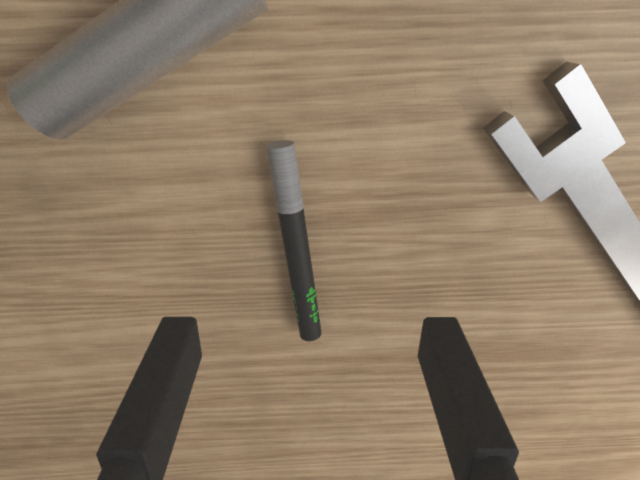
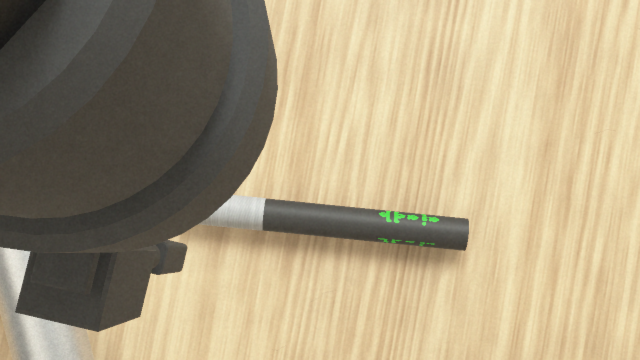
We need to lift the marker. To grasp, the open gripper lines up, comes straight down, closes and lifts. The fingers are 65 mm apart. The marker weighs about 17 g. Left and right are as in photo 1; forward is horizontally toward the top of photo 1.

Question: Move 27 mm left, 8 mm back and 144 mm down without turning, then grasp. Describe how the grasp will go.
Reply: It's held firmly, and lifts cleanly.

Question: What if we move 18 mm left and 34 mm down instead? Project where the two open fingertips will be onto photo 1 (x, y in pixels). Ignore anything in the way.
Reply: [172, 274] and [350, 275]

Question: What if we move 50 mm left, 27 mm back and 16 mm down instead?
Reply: [79, 366] and [262, 365]

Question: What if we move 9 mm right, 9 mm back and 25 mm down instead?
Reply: [246, 308] and [427, 309]

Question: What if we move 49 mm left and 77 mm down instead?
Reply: [132, 222] and [275, 223]

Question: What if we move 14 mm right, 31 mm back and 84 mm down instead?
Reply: [275, 271] and [404, 272]

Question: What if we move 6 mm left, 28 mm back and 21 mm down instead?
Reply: [206, 356] and [382, 356]
